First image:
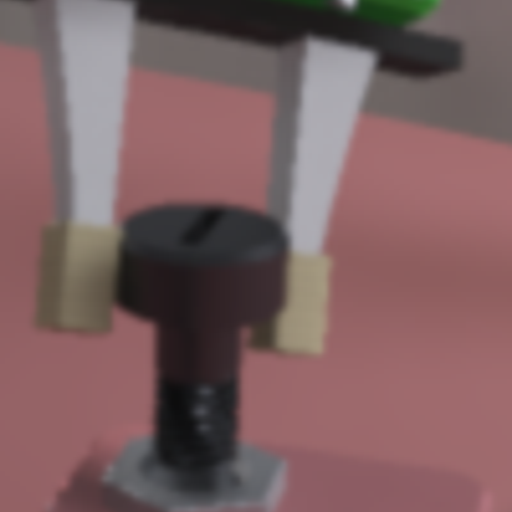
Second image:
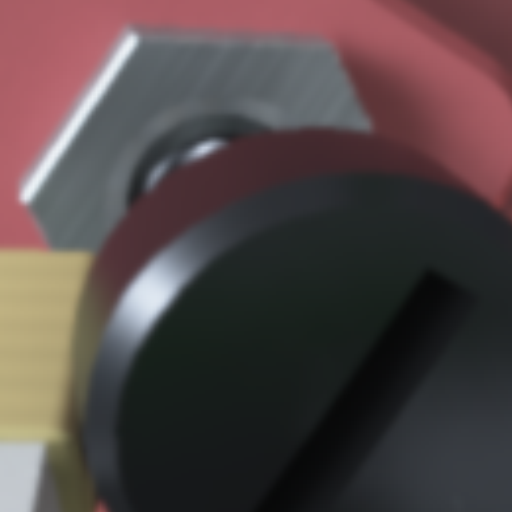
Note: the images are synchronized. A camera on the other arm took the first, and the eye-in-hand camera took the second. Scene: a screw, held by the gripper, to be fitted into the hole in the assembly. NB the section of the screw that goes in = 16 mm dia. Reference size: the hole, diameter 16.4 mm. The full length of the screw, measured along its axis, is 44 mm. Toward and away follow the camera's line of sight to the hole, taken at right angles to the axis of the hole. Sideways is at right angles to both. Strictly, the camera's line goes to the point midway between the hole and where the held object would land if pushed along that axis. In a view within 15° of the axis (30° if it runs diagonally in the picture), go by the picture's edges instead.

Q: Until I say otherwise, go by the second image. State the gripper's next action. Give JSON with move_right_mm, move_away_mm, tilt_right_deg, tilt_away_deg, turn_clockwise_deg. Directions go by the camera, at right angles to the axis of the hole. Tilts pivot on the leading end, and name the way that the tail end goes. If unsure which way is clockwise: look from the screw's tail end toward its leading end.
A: {"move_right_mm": -0.1, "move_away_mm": -0.1, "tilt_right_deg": 0, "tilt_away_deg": 0, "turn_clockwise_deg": 0}
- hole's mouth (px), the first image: (195, 467)
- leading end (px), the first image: (195, 457)
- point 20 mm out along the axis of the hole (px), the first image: (199, 365)
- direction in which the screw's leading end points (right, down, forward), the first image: [-0.07, 0.88, 0.47]
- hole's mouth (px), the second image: (222, 209)
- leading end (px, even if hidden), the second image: (227, 216)
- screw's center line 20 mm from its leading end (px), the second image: (273, 294)
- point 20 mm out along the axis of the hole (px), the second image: (263, 284)
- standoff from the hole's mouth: 2.2 mm
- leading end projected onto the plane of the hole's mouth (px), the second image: (224, 209)
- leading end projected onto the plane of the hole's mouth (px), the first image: (194, 467)
